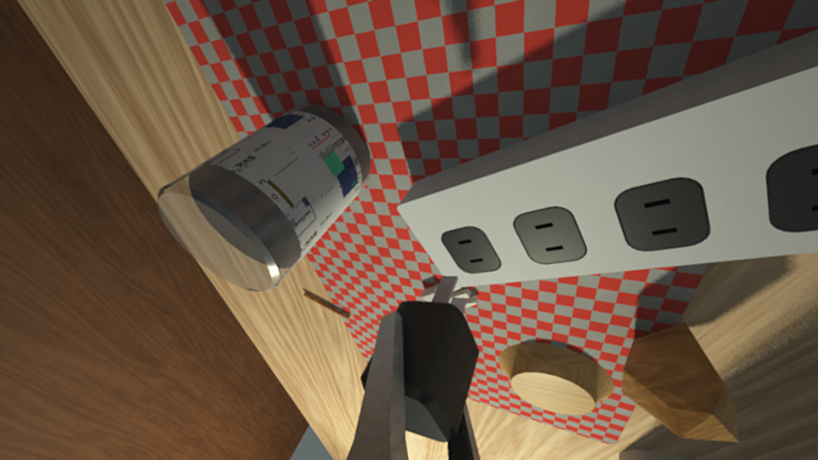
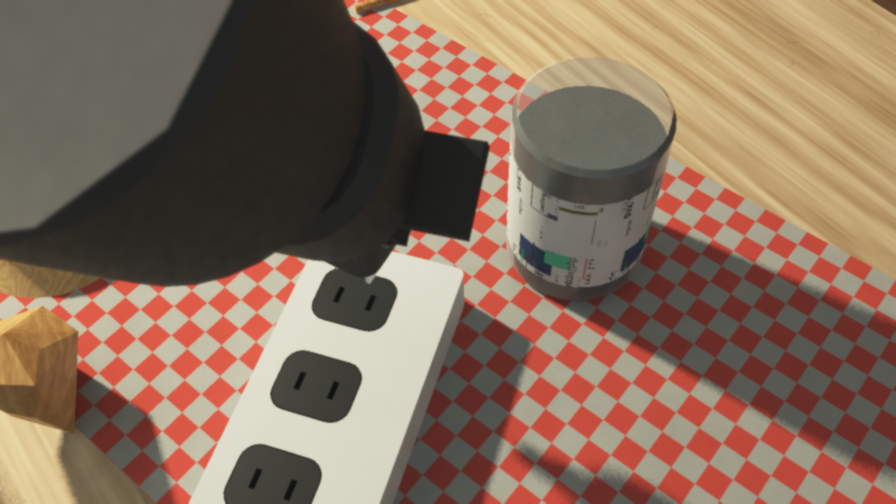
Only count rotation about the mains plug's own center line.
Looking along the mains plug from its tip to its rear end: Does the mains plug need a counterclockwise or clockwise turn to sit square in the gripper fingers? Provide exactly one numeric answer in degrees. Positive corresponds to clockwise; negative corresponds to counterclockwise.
13
